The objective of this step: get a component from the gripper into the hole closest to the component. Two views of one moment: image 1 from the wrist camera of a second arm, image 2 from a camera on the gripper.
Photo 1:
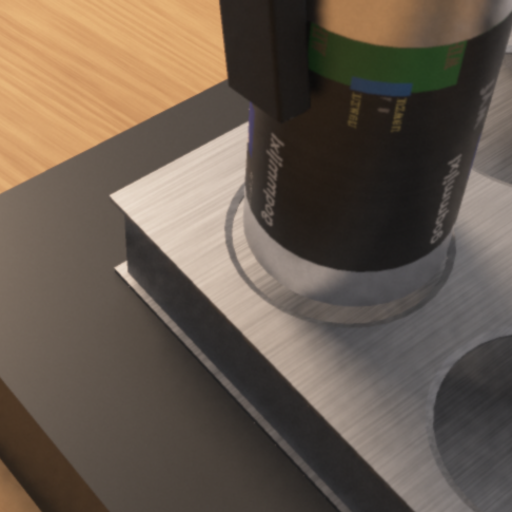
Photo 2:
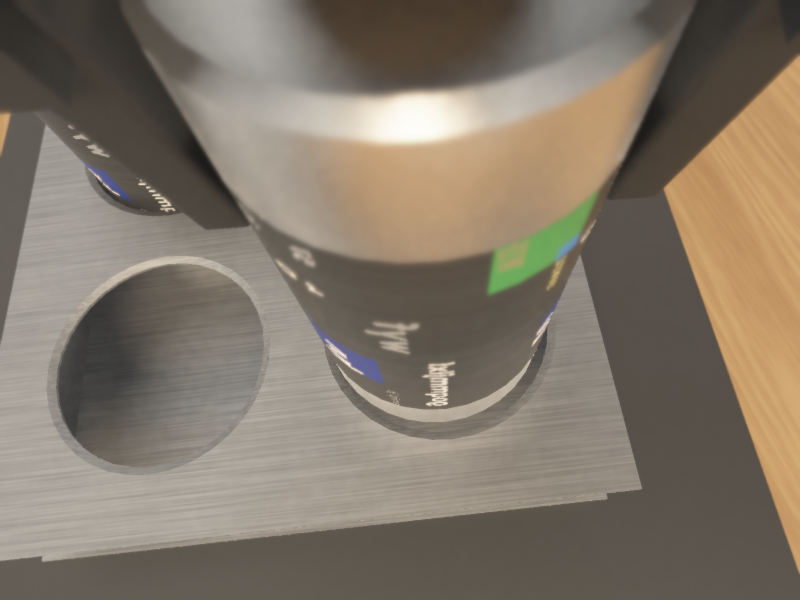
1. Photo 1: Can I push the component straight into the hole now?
Yes. It's lined up and straight, so slide it straight in.
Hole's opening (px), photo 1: (341, 233)
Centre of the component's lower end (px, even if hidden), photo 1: (345, 227)
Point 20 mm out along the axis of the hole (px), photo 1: (350, 180)
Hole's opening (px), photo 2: (437, 321)
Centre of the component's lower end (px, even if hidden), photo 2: (432, 319)
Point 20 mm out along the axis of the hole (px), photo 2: (435, 290)
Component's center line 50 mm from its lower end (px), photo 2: (425, 216)
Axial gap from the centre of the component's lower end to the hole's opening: 1.4 mm
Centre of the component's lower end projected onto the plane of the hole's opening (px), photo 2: (432, 321)
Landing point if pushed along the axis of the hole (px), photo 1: (345, 231)
